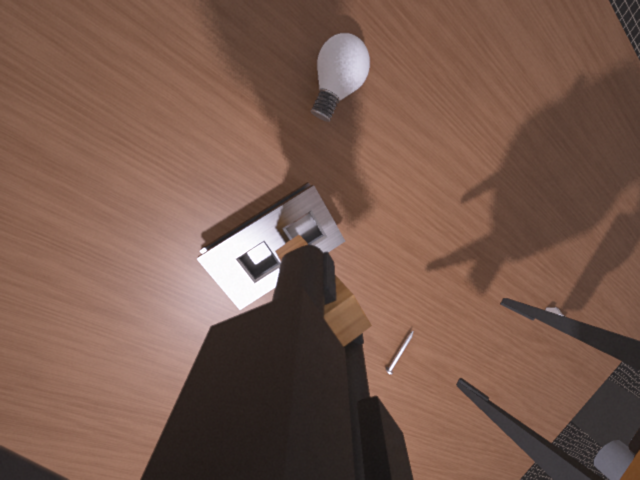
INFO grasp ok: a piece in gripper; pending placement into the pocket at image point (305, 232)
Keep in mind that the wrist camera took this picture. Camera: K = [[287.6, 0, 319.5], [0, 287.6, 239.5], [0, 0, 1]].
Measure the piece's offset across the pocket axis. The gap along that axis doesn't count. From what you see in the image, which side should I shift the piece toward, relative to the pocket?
The right
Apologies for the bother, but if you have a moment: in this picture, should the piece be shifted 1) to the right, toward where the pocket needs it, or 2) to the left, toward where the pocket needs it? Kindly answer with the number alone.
1
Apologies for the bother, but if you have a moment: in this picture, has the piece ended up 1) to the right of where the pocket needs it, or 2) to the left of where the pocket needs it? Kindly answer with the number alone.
2
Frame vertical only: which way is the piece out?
Toward the bottom
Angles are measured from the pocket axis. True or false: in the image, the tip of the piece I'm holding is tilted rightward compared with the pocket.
False
